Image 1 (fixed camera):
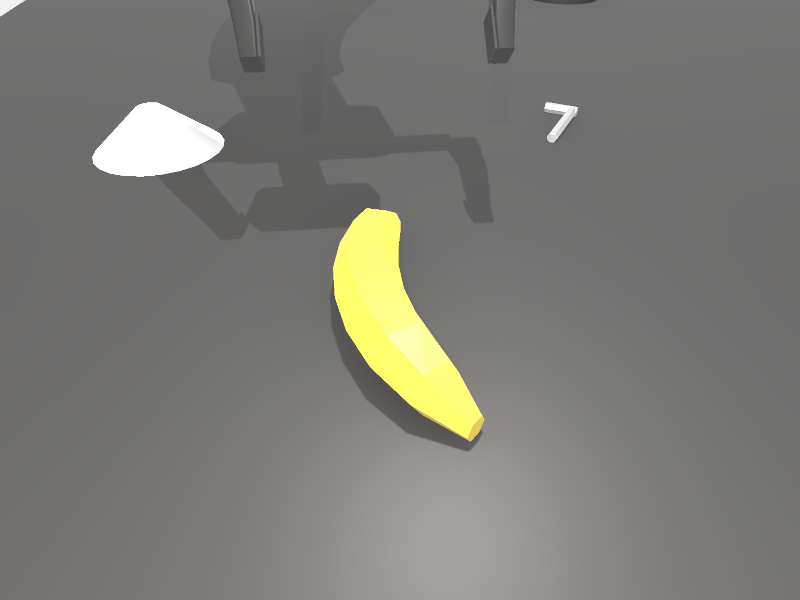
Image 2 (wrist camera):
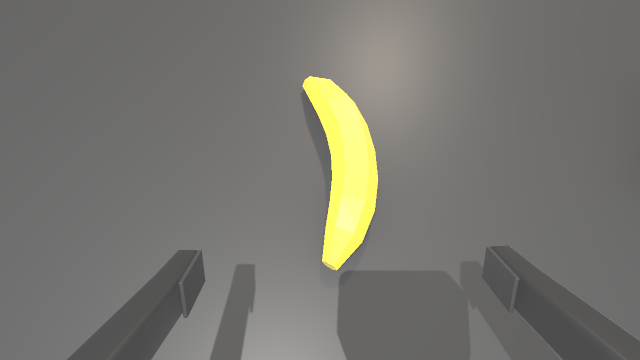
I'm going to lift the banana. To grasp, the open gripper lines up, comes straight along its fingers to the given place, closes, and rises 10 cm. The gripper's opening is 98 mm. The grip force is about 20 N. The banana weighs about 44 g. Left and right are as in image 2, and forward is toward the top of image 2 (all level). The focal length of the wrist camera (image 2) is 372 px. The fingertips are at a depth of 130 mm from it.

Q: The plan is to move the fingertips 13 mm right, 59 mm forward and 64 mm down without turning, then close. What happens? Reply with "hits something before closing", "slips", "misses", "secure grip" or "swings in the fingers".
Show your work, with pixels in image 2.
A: Open fingertips: [270, 190] and [440, 188]
Their height above the table: 9 mm
Way in: clear.
The fingers overlap it by 22 mm from their tips.
Width at the pads: 26 mm
Once gripped, the pads press on it about 5° from head-on.
Weight: about 44 g
Center of mass: [344, 154]
The pads can hold that.
Answer: secure grip

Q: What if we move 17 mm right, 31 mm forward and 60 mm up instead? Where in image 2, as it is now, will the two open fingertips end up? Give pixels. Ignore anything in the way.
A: [225, 77] and [626, 74]
